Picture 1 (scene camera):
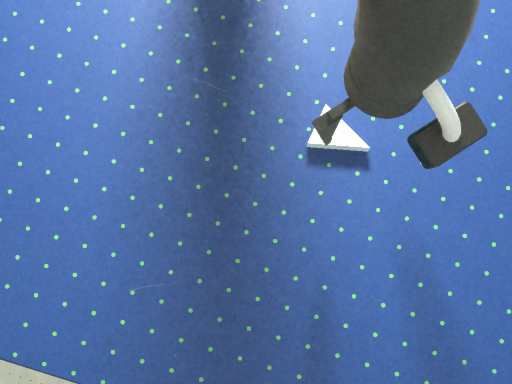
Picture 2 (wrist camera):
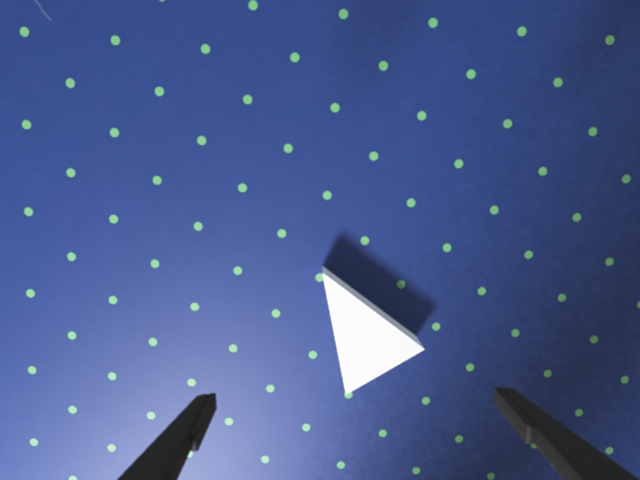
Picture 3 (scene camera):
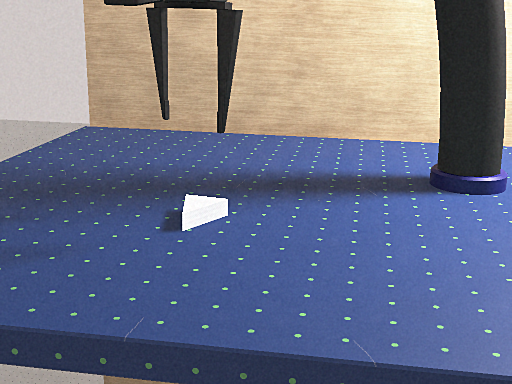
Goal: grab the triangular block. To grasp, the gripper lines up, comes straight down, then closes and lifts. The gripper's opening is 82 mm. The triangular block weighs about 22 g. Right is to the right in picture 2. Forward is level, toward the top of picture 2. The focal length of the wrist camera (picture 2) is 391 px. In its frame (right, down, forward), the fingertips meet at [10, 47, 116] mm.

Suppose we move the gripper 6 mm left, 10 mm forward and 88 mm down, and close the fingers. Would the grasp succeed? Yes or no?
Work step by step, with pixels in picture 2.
Open fingertips: [247, 287] and [406, 284]
Their height above the table: 11 mm
Way in: clear.
The fingers overlap it by 7 mm from their tips.
Width at the pads: 11 mm
Once gripped, the pads press on it about 20° from head-on.
Weight: about 22 g
Center of mass: [362, 333], 30 mm horizontally from the middle of where it's gripped
The pads can hold that.
Answer: Yes
